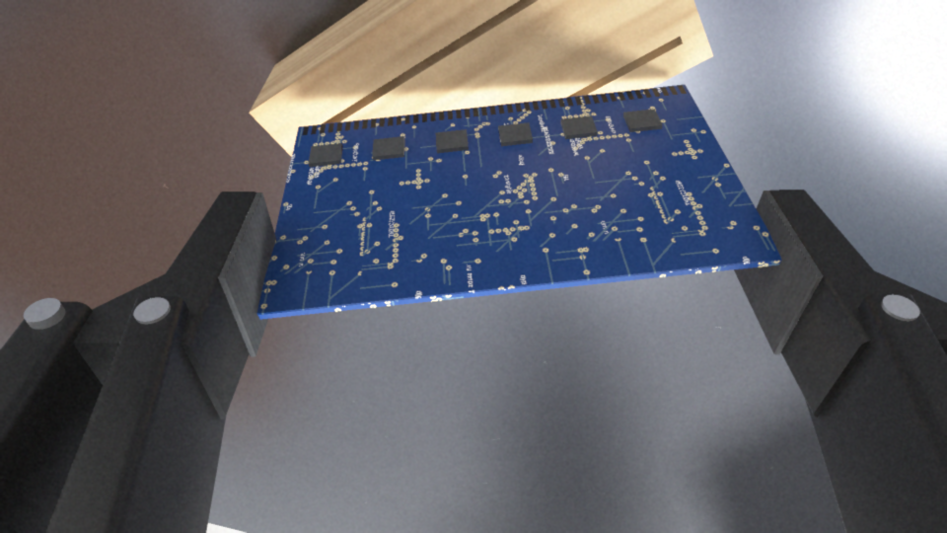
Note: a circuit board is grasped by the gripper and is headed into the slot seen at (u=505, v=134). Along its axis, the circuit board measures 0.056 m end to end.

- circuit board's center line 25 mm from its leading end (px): (501, 175)
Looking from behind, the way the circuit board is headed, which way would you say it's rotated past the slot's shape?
Clockwise.
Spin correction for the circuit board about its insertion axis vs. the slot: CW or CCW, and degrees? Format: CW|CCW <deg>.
CCW 26.8
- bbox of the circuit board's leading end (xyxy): [307, 84, 675, 130]
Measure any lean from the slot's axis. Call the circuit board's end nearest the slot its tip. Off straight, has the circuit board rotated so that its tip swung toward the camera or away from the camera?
Toward the camera
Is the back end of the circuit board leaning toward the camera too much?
No
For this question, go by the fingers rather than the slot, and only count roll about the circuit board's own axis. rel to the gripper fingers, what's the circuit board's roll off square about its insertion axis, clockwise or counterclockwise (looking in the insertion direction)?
counterclockwise
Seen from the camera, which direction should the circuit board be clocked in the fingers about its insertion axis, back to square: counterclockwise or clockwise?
clockwise
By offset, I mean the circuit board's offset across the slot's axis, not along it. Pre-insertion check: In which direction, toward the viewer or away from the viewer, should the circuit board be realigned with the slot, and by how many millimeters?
Away from the viewer, 11 mm
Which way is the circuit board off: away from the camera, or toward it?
toward
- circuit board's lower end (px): (490, 108)
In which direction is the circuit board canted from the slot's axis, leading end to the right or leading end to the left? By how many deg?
3.0° left
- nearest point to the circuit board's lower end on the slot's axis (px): (506, 145)
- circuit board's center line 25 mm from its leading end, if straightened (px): (494, 167)
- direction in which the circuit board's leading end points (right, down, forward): [-0.07, -0.74, 0.67]
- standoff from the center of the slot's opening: 6 mm
